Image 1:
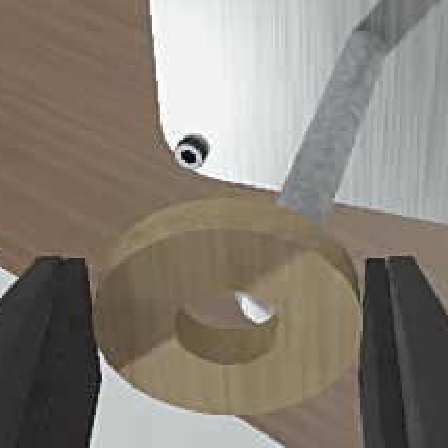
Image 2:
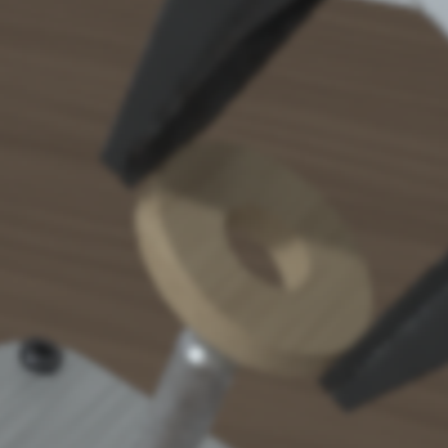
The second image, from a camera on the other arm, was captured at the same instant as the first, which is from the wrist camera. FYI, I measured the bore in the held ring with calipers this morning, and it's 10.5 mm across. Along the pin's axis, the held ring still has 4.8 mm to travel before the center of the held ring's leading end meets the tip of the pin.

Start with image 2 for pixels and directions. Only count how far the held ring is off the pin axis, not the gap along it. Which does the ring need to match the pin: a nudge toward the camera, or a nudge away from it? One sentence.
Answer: It needs a nudge toward the camera.

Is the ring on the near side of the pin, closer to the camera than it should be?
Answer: No
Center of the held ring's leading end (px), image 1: (229, 294)
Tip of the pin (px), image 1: (262, 308)
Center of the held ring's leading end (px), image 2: (243, 269)
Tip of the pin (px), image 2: (213, 341)
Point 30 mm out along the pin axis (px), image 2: (318, 107)
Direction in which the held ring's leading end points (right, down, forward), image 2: [-0.57, 0.49, 0.65]
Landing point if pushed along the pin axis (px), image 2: (228, 304)
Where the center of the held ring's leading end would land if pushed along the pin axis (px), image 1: (245, 259)

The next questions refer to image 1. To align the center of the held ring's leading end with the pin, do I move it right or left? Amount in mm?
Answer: Right, 3.7 mm

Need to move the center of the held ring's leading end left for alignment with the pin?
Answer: No
